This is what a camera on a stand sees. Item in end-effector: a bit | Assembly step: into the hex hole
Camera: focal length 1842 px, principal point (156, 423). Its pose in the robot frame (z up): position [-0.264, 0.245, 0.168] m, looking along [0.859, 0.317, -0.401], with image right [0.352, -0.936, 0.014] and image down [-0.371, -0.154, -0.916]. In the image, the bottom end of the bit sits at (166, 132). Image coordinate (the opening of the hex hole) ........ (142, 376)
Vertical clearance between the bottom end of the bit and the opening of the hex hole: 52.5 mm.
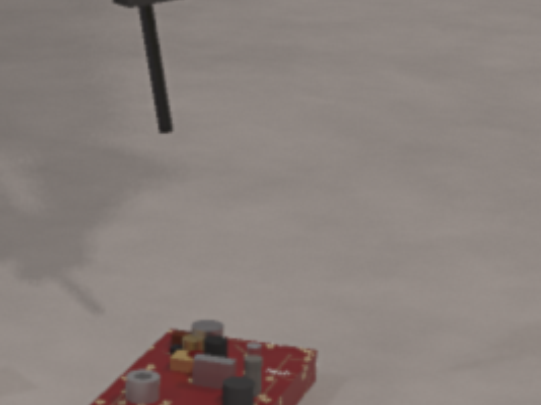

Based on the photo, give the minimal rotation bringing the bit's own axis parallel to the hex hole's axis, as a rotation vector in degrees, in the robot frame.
[11, 0, 0]
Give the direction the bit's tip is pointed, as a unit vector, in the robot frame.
[0.00, -0.19, -0.98]
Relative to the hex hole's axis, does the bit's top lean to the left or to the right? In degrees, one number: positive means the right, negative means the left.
-10
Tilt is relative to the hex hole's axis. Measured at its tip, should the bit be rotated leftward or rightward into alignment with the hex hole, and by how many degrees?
Leftward, 10°
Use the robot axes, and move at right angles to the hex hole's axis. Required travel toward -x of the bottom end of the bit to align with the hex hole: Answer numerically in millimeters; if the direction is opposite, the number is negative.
11.7
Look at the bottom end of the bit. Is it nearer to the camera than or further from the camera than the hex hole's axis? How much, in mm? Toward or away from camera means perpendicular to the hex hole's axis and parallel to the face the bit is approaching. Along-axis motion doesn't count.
Further, 10.9 mm
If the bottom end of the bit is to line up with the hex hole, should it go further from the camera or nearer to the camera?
Nearer
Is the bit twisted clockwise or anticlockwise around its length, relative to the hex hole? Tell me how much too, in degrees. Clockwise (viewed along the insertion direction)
Hard to tell from this view: somewhere between 53° clockwise and 6° anticlockwise. A closer look or another angle would help.
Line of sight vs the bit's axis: 79°
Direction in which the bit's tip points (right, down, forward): [0.16, 0.93, 0.34]
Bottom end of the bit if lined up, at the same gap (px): (145, 145)
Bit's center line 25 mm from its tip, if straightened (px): (168, 16)
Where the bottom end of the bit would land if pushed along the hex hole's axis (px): (162, 358)
